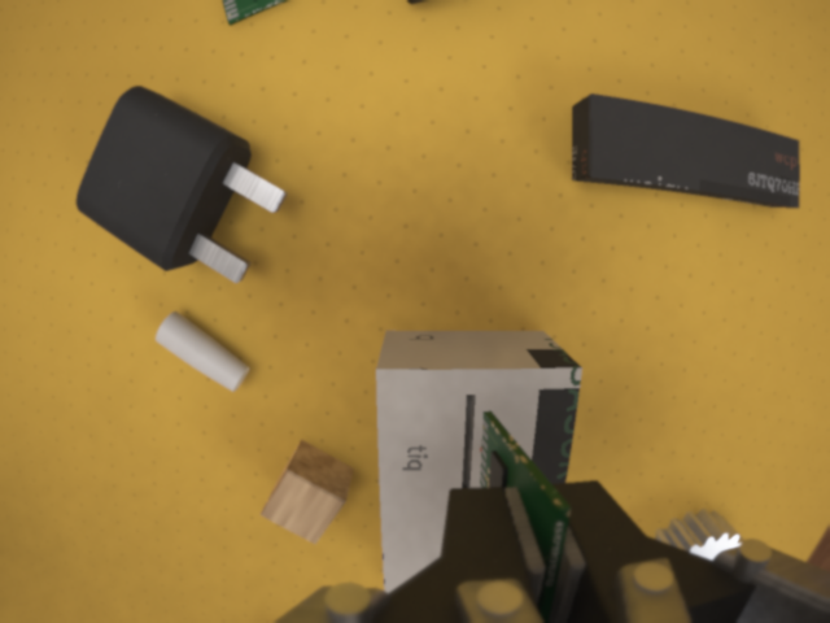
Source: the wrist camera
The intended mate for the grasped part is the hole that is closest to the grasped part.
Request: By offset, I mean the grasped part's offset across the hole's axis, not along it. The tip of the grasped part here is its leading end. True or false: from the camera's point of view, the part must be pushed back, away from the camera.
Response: True

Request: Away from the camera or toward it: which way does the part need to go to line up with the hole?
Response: away

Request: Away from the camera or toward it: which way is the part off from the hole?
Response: toward

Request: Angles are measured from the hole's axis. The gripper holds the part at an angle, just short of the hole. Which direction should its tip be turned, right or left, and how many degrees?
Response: Right, 8 degrees

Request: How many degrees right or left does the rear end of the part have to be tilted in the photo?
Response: 8° left.

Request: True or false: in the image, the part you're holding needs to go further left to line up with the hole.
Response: True

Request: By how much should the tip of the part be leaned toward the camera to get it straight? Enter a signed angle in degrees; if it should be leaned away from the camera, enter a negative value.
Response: 3°

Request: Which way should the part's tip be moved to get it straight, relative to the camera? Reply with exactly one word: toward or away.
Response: toward
